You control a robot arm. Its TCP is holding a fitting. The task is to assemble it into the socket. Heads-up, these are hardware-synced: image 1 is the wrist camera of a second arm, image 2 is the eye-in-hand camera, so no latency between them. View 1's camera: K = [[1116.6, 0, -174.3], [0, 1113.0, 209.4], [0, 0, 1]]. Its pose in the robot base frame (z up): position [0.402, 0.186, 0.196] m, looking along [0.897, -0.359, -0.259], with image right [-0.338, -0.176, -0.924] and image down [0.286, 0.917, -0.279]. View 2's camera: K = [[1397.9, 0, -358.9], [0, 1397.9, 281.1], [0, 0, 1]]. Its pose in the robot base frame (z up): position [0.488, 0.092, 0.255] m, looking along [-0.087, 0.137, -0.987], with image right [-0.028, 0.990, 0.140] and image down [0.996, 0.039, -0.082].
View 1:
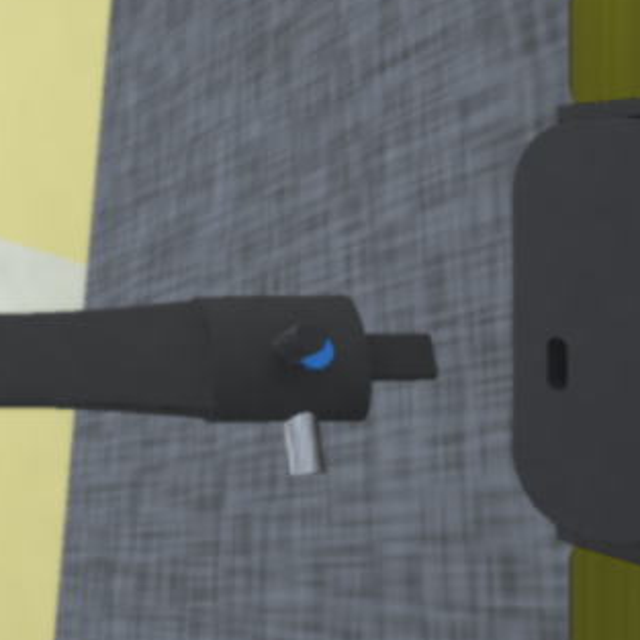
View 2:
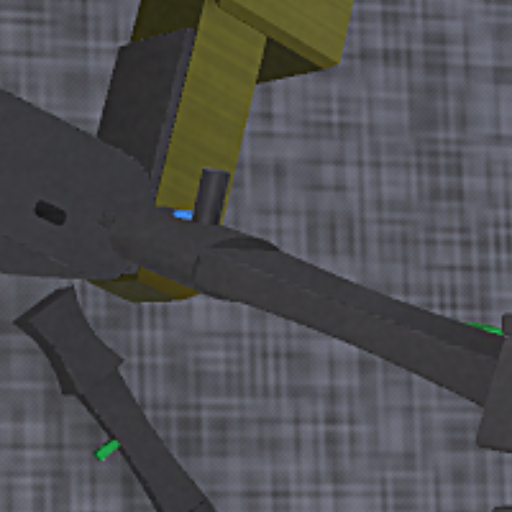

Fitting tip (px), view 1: (430, 356)
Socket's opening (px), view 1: (557, 364)
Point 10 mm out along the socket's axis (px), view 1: (453, 368)
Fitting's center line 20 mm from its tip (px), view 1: (176, 359)
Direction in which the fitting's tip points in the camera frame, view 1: [1.00, -0.01, -0.01]
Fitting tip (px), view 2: (114, 220)
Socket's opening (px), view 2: (50, 213)
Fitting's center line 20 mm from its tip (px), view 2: (255, 275)
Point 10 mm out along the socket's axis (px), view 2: (115, 213)
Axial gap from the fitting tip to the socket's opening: 11.1 mm
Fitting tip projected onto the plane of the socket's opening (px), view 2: (41, 220)
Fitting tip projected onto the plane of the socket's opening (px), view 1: (545, 352)
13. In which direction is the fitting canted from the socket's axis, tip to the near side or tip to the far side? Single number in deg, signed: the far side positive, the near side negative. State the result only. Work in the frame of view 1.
-14
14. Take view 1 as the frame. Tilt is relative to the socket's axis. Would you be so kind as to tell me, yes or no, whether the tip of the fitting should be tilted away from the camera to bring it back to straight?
Yes
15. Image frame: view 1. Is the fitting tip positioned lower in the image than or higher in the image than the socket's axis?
Higher
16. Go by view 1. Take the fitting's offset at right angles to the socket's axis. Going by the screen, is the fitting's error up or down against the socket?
The error is up on the screen.
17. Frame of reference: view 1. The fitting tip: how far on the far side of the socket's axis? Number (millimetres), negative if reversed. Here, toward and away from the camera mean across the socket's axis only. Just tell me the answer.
1.0
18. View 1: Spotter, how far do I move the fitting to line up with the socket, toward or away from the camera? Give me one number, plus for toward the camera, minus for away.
+1.0 mm
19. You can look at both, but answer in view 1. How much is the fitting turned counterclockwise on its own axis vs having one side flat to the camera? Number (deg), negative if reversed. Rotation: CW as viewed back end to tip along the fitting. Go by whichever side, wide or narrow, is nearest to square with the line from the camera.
11
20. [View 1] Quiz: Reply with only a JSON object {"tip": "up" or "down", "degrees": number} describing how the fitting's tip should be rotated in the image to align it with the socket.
{"tip": "up", "degrees": 2}
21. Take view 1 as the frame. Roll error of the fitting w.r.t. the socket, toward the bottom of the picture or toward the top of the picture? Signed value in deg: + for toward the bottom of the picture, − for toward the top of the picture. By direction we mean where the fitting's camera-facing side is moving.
-19
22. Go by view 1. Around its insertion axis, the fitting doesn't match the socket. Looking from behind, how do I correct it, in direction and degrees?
Clockwise by 19°
